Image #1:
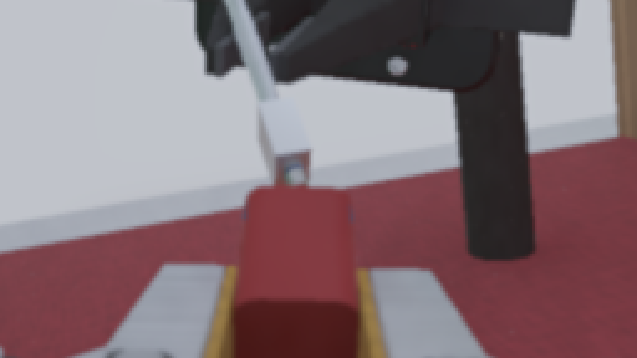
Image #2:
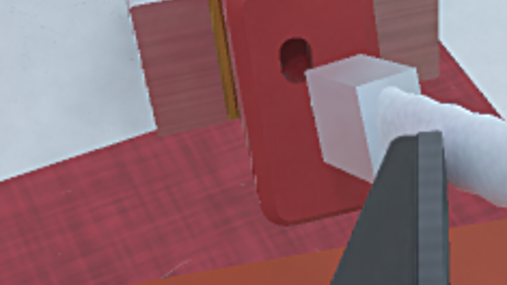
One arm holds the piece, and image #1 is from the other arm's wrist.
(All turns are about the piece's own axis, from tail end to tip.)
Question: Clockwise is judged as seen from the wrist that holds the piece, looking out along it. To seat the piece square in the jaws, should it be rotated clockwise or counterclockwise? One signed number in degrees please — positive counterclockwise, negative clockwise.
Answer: -8
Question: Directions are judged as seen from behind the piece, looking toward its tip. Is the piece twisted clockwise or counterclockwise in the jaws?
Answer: Counterclockwise
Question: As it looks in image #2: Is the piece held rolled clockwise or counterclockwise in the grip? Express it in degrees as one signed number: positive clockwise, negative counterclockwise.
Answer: -8
